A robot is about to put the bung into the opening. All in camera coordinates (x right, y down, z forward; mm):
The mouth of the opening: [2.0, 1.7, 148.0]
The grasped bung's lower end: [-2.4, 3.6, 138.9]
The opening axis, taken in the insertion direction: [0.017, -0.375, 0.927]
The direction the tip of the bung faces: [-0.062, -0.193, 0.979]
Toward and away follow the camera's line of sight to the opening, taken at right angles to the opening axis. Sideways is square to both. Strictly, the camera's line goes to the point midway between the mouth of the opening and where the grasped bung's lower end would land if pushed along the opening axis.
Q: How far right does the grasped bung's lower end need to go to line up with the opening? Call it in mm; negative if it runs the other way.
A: 4
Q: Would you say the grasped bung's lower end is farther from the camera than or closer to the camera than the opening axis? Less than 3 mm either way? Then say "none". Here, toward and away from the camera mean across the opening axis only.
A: none
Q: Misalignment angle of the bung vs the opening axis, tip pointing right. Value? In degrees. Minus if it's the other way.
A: -4.0
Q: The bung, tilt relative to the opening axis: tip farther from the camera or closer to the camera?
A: Farther
